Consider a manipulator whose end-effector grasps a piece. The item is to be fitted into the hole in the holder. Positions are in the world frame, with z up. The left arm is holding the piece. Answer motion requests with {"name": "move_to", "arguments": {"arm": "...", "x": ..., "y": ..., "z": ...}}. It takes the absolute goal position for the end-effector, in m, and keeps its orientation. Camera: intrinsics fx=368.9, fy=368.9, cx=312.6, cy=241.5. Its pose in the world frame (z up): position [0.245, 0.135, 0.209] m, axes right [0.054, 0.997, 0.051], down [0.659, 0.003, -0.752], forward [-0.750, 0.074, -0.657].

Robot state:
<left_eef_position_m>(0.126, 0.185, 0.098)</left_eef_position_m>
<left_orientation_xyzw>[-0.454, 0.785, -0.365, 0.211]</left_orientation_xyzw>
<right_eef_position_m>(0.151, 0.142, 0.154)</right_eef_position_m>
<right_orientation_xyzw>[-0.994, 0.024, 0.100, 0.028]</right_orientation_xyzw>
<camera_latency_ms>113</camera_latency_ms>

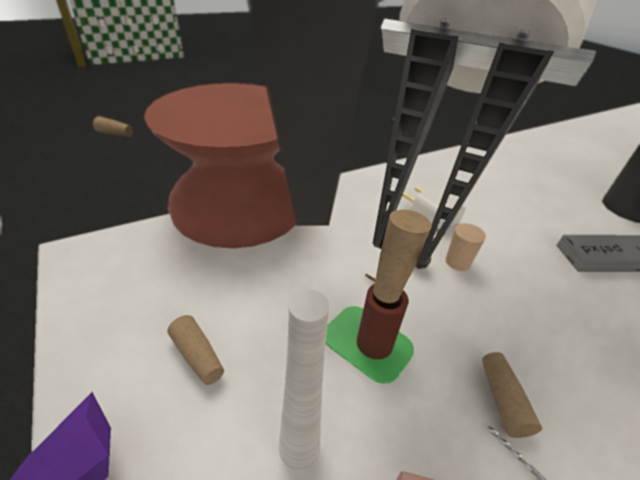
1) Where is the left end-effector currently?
(0.126, 0.185, 0.098)

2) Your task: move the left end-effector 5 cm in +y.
{"name": "move_to", "arguments": {"arm": "left", "x": 0.126, "y": 0.235, "z": 0.098}}
